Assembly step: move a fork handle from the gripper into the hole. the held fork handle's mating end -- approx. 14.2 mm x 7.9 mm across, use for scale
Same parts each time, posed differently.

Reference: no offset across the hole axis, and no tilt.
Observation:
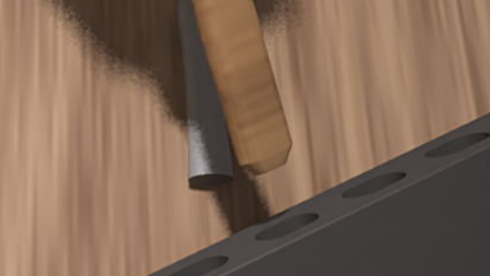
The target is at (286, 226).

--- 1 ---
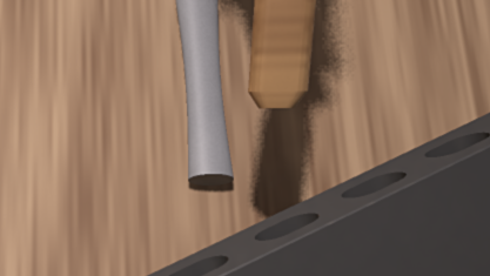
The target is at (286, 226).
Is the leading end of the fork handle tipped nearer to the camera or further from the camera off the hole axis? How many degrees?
9 degrees nearer

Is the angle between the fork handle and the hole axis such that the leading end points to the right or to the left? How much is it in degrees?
20 degrees left

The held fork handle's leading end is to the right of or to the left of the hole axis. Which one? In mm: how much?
5.3 mm right

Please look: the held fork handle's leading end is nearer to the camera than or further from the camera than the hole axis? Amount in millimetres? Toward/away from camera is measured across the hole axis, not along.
8.5 mm further

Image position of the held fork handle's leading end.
(276, 108)

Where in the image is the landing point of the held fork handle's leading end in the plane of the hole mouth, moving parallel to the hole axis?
(305, 211)

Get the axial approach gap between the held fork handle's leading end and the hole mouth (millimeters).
28.0
